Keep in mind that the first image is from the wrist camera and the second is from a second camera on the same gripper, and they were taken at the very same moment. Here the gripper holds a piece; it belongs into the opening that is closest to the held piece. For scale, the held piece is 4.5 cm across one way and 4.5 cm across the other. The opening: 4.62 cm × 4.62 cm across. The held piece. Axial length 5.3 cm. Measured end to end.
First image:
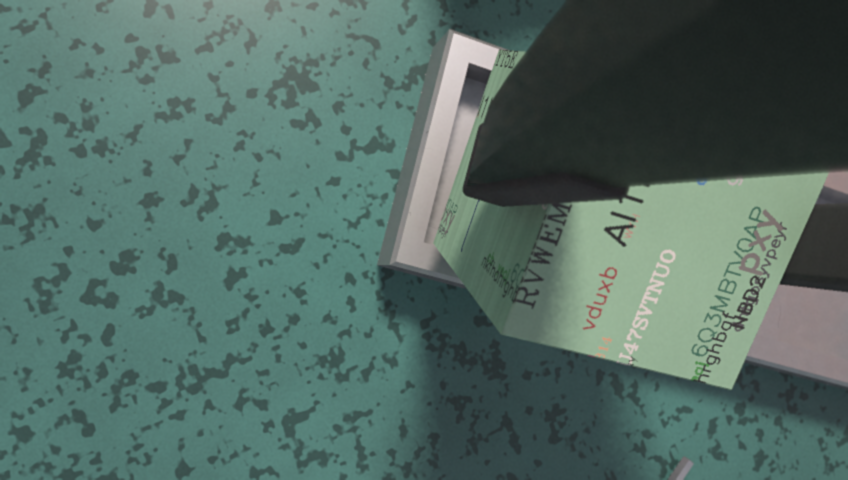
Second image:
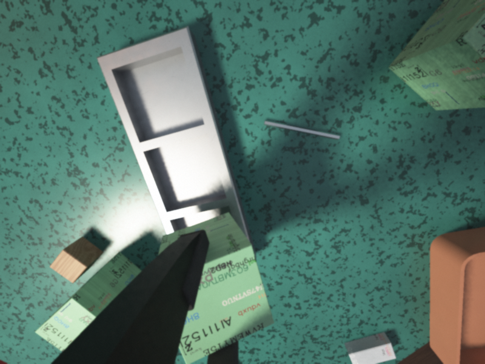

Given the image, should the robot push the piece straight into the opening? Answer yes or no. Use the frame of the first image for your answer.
No. Tilt the piece's tail end 16 deg up in the image and 9 deg away from the camera, pivoting on its leading end. Shift the piece 1 mm up in the image and 2 mm away from the camera. Then slide it straight in.
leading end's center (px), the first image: [554, 176]
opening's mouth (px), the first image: [531, 177]
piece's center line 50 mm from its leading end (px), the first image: [664, 234]
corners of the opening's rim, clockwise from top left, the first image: [468, 62], [630, 118], [592, 289], [423, 242]
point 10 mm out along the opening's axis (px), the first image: [548, 172]
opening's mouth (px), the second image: [208, 240]
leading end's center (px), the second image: [206, 252]
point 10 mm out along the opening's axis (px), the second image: [205, 247]
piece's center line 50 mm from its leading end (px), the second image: [217, 301]
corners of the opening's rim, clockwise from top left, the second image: [169, 219], [228, 205], [245, 260], [189, 271]
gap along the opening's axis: 16 mm
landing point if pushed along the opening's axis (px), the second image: [210, 240]
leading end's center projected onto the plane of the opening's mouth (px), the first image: [526, 184]
